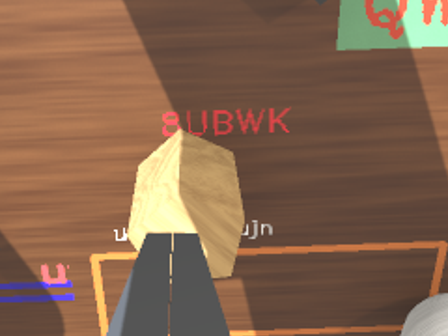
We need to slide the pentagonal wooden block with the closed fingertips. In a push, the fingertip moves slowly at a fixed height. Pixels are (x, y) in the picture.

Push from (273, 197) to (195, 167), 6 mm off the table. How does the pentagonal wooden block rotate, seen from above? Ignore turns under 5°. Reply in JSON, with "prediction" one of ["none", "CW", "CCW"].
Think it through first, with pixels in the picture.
In the picture, it goes mostly left.
The center of mass is at (188, 203). Projected to the push's height, it's at (188, 179).
The push's line passes above the center of mass.
Pushing left, above the center of mass, turns it counterclockwise.
Answer: {"prediction": "CCW"}
